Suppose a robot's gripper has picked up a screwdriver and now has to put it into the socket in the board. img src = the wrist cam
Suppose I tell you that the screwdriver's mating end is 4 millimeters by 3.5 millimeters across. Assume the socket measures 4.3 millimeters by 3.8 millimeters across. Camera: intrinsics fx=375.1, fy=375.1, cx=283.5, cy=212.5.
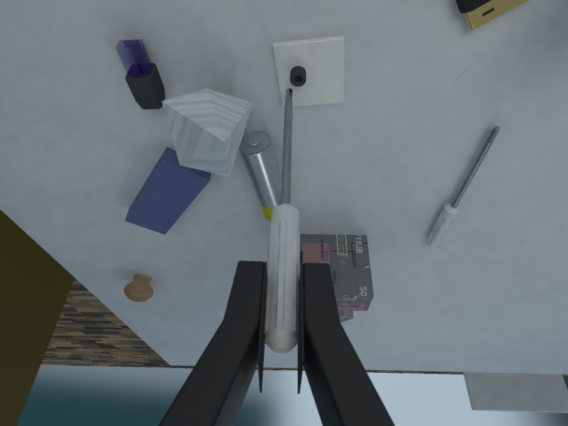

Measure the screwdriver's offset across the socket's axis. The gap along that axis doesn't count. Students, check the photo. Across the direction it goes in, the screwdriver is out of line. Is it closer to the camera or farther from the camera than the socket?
Farther
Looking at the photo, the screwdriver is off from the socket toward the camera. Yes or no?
No
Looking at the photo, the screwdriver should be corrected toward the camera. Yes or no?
Yes
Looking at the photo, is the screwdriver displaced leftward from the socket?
Yes
